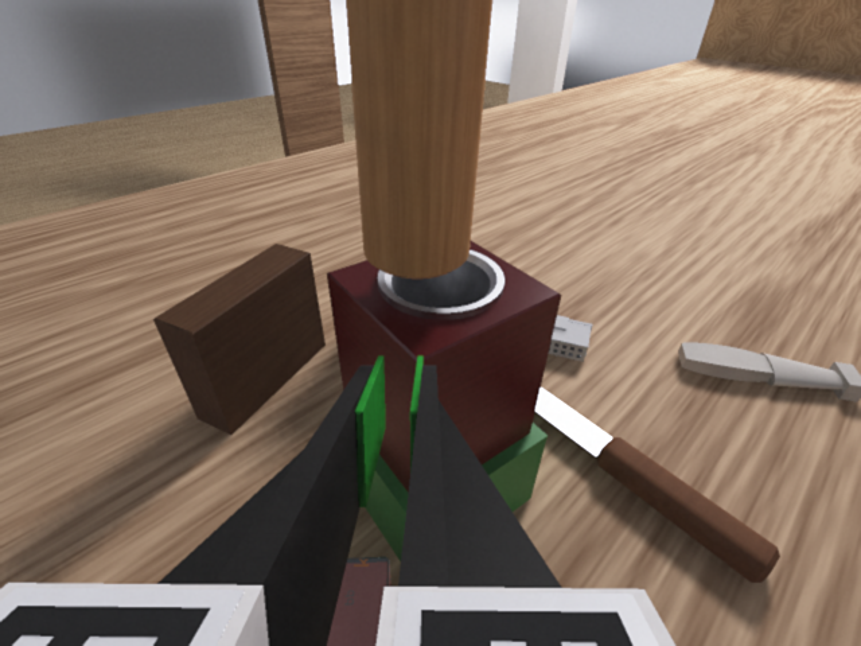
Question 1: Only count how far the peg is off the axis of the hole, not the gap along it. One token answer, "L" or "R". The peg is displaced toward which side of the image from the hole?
L

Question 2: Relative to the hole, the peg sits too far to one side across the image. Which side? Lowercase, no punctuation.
left

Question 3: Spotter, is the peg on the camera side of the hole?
Yes

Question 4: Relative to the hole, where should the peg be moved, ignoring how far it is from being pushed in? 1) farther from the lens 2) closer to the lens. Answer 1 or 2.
1

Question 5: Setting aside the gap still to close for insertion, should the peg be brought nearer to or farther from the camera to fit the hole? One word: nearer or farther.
farther
